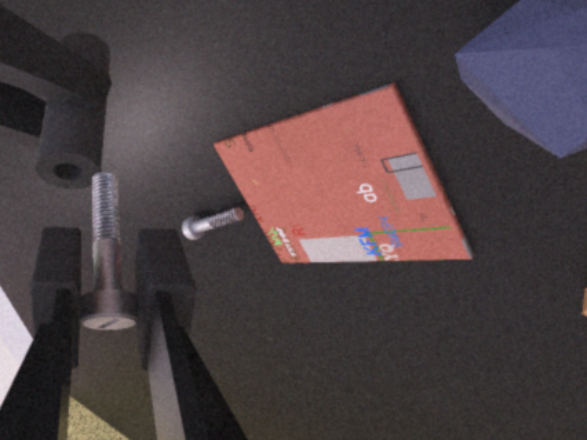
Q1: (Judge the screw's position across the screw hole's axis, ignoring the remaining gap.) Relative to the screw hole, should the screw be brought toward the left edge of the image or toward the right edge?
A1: It should be brought toward the left edge.
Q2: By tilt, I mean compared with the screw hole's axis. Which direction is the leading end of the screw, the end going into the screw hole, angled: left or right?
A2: left
